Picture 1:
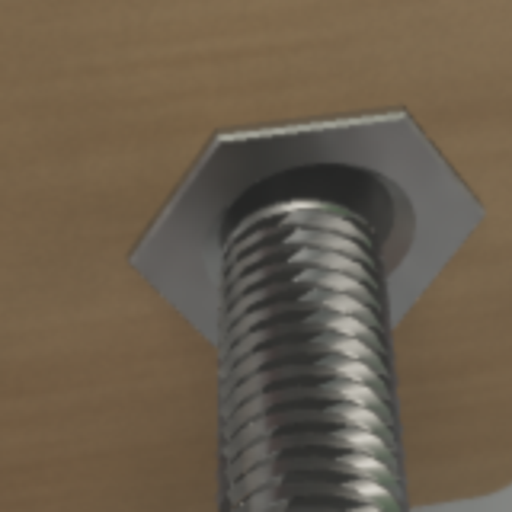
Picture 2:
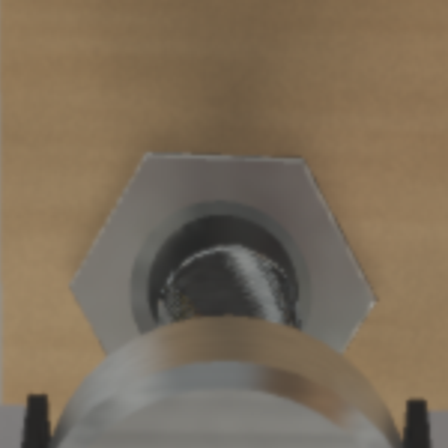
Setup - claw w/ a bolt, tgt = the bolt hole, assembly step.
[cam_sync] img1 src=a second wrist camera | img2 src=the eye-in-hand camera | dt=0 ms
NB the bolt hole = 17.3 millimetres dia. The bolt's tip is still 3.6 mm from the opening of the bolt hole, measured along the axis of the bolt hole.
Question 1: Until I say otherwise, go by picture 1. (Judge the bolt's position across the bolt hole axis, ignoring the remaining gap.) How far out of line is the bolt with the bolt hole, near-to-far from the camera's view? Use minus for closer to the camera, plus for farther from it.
-2 mm
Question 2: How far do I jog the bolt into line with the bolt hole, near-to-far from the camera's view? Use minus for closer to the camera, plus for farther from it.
+2 mm
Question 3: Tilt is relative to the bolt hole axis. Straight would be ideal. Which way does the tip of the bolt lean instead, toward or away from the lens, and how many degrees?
Away from the lens, 7.4°
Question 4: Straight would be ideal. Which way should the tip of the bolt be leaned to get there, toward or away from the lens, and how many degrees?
Toward the lens, 7.4°
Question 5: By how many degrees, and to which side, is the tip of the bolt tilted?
7.2° to the right
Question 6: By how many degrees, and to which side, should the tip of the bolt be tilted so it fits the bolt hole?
7.2° to the left
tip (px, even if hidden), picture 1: [301, 259]
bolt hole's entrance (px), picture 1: [310, 240]
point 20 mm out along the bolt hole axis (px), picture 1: [351, 410]
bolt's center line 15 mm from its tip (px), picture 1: [307, 378]
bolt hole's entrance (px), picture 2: [220, 294]
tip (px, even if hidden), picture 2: [228, 313]
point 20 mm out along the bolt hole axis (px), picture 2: [190, 320]
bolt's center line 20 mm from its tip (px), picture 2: [228, 363]
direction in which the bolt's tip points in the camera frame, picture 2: [-0.01, -0.37, 0.93]
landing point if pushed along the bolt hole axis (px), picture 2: [233, 309]
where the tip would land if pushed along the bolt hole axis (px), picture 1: [295, 231]
